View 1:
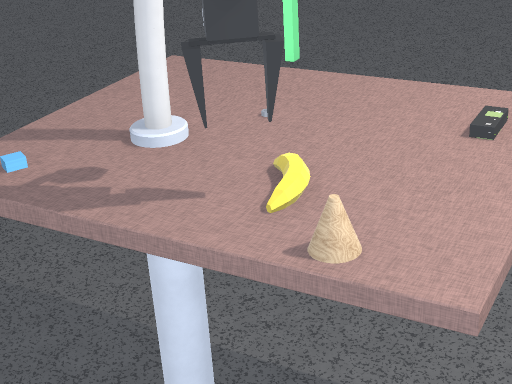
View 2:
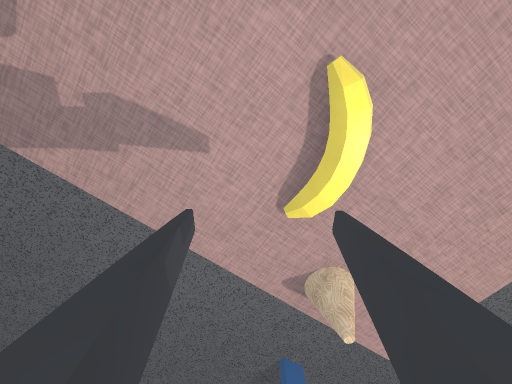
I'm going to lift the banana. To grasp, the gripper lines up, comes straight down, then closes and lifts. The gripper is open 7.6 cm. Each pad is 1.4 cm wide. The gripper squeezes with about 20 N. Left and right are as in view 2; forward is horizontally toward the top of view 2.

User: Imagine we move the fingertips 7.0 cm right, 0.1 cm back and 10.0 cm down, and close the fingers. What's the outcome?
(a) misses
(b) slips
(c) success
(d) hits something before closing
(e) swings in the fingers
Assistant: c

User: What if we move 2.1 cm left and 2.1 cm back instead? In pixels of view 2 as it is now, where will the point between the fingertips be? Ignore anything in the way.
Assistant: (227, 250)

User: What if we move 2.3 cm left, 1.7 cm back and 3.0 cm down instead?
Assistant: (229, 218)

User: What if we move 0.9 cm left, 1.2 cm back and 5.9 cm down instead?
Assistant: (250, 195)

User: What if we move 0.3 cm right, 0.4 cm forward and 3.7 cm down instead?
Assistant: (266, 187)

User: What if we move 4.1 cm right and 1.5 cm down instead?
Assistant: (330, 207)

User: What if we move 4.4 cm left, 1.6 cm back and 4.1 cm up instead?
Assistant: (156, 306)

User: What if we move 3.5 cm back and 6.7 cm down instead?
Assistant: (260, 215)
